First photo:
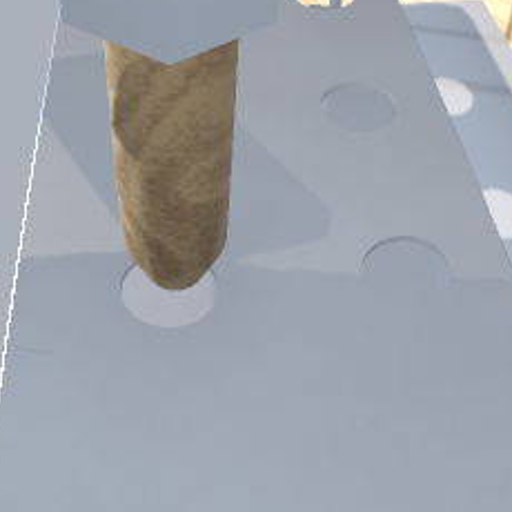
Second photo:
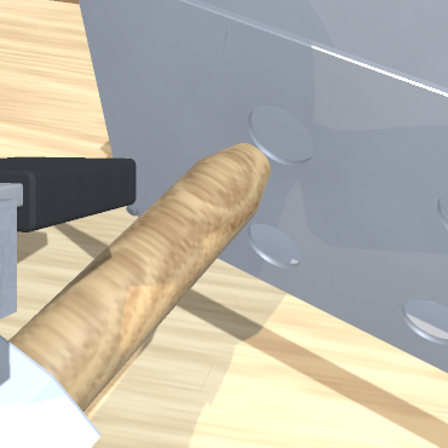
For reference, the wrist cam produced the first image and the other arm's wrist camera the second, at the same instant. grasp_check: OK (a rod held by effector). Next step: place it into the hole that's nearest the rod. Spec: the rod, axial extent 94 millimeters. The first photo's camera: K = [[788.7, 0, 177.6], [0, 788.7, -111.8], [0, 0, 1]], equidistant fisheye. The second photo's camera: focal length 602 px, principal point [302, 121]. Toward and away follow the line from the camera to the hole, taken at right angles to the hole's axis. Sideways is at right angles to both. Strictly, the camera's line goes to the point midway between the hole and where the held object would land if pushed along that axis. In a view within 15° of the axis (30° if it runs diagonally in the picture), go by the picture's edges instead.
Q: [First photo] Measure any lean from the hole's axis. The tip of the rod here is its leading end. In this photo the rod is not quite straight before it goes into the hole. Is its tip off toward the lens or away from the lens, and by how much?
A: Away from the lens, 4°
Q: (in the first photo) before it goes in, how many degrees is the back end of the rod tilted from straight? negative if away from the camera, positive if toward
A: +4°
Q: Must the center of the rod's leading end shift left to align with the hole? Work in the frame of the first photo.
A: yes
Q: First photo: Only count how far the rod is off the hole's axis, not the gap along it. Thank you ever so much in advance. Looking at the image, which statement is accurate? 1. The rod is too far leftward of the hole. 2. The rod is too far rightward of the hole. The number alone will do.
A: 2
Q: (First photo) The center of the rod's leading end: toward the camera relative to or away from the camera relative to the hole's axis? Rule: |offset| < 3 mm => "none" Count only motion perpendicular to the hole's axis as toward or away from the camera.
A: none
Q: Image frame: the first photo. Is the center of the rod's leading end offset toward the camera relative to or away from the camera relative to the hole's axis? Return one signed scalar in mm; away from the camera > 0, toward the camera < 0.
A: -2.3
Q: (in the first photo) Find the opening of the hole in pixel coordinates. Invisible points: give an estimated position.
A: [169, 286]
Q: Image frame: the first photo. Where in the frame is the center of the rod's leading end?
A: [175, 265]
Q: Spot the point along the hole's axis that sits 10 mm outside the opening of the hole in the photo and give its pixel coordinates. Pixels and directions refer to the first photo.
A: [169, 259]
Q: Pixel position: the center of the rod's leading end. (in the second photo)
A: [252, 161]
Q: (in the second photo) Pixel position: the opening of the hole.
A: [279, 136]
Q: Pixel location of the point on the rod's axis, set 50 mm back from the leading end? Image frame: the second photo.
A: [118, 301]
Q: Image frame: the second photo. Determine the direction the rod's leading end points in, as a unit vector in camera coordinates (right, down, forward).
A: [0.52, -0.55, 0.65]
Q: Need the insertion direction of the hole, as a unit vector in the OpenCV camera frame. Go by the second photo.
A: [0.46, -0.59, 0.67]
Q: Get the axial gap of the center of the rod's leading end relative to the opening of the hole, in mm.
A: 11.0 mm
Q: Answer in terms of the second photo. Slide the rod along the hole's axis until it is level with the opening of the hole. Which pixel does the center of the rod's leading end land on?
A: [272, 136]
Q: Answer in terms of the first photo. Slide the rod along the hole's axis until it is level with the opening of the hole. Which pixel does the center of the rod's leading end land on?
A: [175, 295]
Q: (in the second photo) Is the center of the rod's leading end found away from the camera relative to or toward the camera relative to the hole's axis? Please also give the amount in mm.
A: away, 2.0 mm
